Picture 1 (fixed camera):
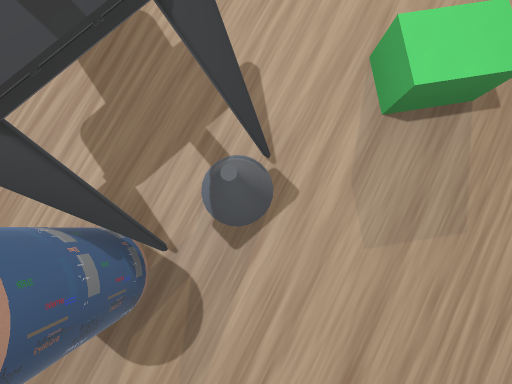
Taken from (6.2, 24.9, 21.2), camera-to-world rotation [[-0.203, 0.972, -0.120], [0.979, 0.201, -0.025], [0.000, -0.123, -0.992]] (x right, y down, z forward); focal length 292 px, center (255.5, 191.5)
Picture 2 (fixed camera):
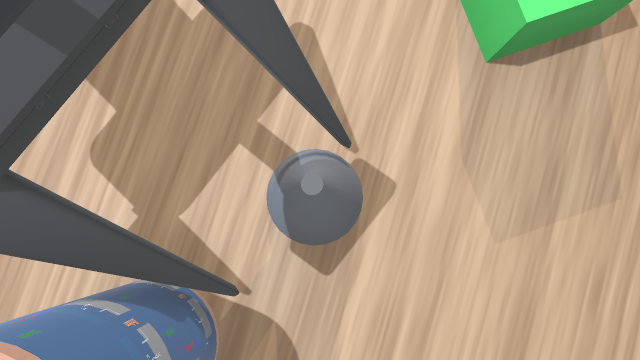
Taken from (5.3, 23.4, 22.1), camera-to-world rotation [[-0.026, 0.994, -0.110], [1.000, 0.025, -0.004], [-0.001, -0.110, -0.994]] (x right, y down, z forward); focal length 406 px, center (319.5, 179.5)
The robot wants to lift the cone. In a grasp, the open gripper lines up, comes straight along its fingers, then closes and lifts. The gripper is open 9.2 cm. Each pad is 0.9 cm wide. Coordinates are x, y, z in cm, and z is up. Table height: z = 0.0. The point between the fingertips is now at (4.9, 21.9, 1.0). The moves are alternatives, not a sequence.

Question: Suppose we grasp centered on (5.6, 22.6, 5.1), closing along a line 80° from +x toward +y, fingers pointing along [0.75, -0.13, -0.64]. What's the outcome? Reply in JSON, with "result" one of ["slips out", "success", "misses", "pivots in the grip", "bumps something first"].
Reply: {"result": "success"}

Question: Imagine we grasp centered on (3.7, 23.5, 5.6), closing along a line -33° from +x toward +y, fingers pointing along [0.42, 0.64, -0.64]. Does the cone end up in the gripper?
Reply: Yes.

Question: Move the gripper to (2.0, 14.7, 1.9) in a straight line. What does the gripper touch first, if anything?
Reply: Nothing
